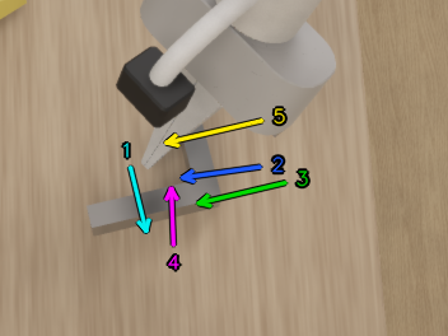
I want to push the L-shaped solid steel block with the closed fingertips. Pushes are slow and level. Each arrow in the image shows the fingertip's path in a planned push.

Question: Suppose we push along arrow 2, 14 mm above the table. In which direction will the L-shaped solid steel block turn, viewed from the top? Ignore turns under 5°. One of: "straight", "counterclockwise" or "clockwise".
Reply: straight
